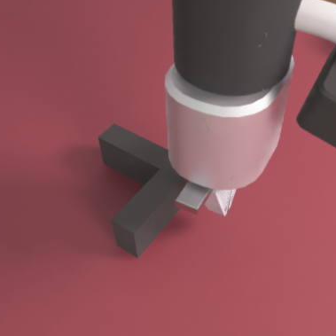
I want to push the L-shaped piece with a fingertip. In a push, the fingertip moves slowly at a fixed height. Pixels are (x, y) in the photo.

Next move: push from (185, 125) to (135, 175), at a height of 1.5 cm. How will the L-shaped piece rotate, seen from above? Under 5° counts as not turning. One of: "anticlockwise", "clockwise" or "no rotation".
anticlockwise
